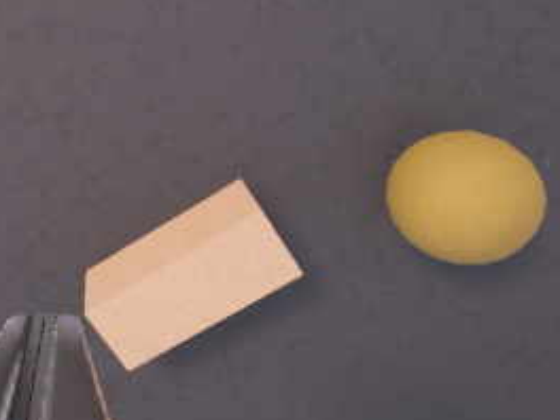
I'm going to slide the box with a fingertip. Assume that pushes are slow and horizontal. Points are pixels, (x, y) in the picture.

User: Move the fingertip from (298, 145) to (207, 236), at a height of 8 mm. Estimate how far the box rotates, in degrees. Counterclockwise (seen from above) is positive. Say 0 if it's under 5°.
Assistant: 0
